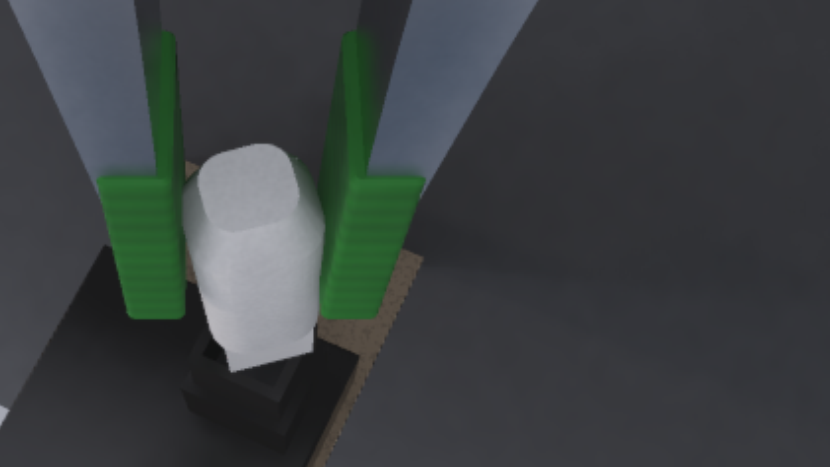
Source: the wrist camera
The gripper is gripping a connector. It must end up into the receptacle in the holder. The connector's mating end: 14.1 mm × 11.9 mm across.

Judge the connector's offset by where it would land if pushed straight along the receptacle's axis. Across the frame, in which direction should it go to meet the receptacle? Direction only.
left

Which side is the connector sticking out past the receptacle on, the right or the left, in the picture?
right

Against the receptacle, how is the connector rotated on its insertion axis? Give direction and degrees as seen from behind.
Anticlockwise 40°

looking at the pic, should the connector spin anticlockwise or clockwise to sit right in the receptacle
clockwise

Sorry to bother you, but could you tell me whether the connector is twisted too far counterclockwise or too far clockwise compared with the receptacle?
Counterclockwise

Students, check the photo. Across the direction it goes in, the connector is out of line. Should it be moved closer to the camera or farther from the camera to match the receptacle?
Farther
